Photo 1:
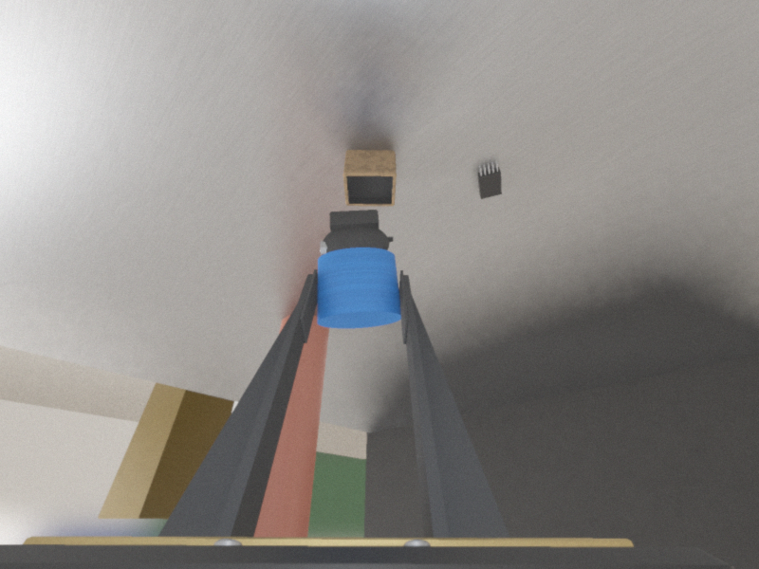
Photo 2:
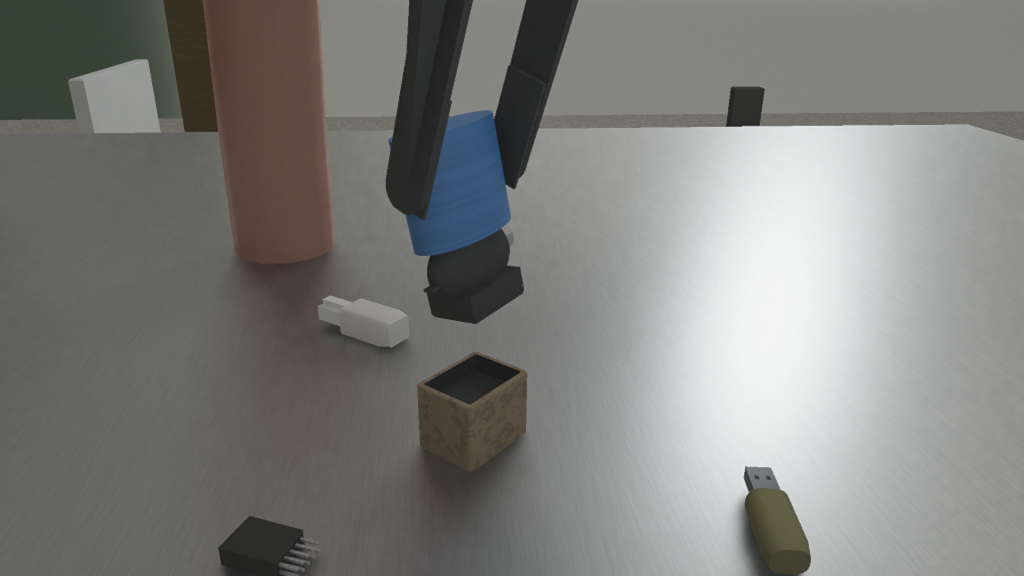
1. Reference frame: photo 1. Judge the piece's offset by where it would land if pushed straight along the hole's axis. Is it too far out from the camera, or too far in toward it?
Too far out from the camera, 4.9 mm.
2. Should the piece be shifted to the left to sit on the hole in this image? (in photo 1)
No
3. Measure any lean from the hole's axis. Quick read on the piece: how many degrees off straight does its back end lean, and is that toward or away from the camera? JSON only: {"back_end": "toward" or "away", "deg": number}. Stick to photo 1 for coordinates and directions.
{"back_end": "away", "deg": 9}
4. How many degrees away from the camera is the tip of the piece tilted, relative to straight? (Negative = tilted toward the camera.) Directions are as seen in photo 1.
-9°
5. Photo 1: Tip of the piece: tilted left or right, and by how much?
Left by 6°
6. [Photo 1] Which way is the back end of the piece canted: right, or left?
It's canted right.
